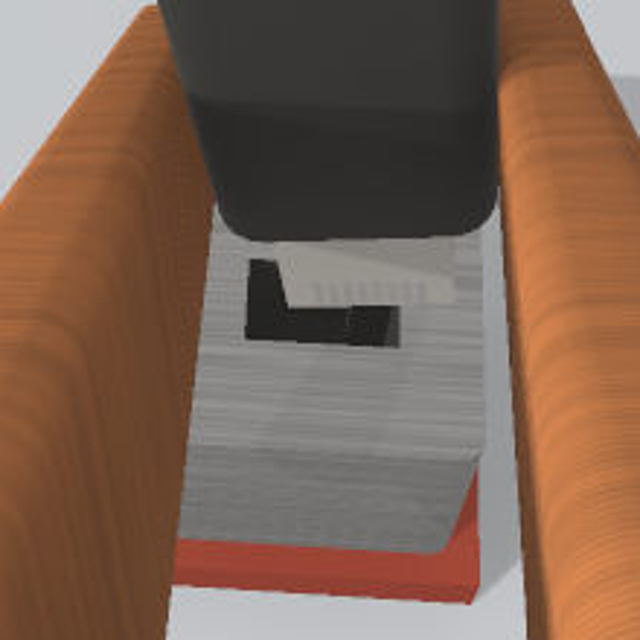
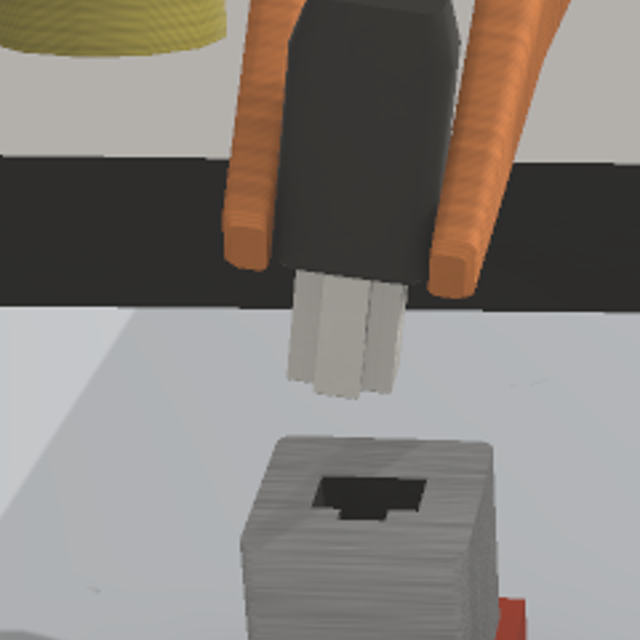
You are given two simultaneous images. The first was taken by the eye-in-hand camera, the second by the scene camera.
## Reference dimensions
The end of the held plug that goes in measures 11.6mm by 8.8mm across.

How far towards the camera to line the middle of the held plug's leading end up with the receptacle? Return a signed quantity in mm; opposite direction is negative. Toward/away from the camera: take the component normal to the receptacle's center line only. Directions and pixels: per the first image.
-2.9

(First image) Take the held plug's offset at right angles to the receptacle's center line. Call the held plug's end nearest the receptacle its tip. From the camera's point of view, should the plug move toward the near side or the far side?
Toward the far side.
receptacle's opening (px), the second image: (369, 493)
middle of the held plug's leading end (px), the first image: (371, 264)
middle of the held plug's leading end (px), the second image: (343, 373)
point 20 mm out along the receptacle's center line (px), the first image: (338, 177)

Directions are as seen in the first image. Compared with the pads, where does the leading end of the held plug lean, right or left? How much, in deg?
0 deg
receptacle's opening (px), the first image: (323, 302)
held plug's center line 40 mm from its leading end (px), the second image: (375, 45)
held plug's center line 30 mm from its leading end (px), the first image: (338, 29)
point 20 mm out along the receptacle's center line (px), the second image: (360, 336)
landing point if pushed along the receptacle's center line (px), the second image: (349, 477)
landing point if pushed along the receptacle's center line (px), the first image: (357, 342)

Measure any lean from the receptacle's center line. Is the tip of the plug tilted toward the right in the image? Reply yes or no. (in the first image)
yes

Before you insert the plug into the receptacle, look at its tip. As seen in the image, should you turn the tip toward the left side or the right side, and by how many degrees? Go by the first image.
The left side, 8 degrees
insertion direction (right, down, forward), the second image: [-0.01, 0.89, 0.46]

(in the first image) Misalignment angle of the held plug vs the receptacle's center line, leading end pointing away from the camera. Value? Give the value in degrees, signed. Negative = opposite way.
2

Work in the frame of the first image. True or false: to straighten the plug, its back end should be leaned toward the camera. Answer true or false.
false

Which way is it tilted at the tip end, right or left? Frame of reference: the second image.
left

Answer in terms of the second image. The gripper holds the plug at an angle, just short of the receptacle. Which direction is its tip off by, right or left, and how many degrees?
Left, 8 degrees
